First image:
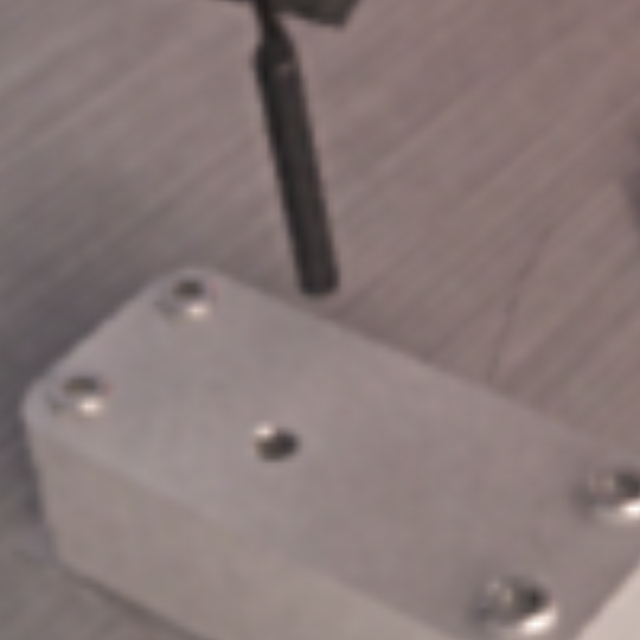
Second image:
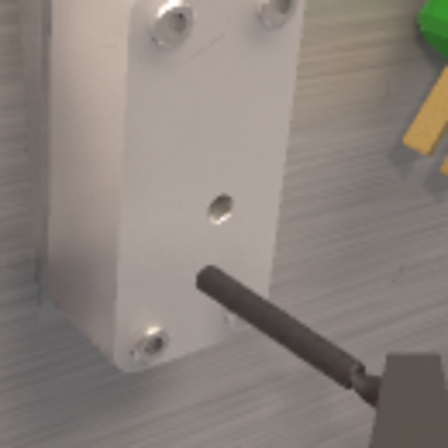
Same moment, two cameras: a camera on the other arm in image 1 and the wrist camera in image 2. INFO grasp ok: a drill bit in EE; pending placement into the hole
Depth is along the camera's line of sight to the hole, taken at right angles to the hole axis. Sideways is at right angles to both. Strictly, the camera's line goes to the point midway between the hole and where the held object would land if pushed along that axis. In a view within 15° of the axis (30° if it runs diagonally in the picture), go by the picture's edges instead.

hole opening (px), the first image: [275, 443]
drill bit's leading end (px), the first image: [320, 285]
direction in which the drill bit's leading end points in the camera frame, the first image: [0.16, 0.59, 0.79]
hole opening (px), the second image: [221, 208]
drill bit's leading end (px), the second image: [204, 276]
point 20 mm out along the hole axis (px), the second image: [308, 278]
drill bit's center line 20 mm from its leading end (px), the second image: [312, 348]
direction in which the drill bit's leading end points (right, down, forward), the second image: [-0.76, -0.45, 0.47]
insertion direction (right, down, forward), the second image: [-0.67, -0.50, 0.55]
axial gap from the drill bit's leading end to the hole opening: 11.0 mm
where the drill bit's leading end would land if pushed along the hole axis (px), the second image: [158, 236]
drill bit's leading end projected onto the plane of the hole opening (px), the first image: [327, 374]

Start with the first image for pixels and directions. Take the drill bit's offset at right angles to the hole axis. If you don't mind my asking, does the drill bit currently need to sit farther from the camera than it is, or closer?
closer

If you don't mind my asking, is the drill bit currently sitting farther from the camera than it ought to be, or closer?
farther

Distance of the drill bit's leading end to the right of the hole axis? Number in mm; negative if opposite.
5.5

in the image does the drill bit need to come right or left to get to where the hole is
left

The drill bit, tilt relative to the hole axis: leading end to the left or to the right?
right

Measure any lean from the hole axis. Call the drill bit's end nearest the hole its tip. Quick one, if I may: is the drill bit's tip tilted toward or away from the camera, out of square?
Away

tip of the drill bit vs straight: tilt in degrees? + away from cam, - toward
+6°

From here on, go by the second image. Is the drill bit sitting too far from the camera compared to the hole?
No

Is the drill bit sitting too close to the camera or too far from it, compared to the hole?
Too close
